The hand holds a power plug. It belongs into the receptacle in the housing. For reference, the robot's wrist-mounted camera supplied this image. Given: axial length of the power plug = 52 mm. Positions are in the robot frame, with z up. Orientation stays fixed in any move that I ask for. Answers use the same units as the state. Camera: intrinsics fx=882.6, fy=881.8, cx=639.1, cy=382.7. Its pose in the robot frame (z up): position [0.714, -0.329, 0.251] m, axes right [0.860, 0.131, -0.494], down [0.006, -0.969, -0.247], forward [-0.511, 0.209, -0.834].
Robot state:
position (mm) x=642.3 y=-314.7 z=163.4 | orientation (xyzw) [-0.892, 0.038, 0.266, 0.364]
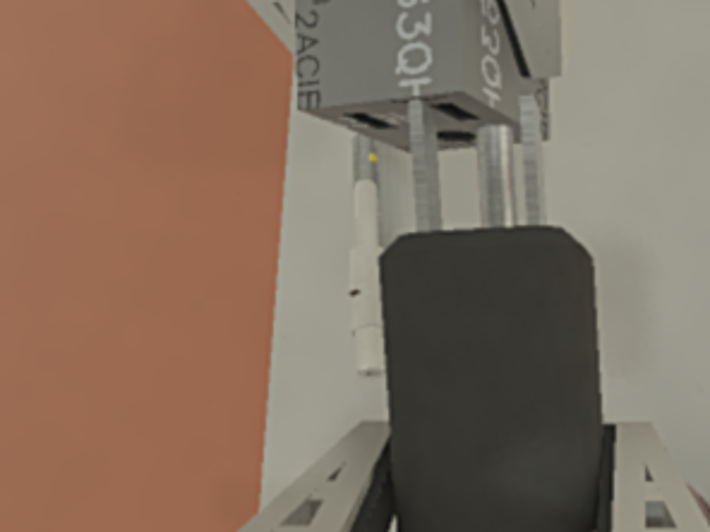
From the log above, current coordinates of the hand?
x=642.3 y=-314.7 z=163.4
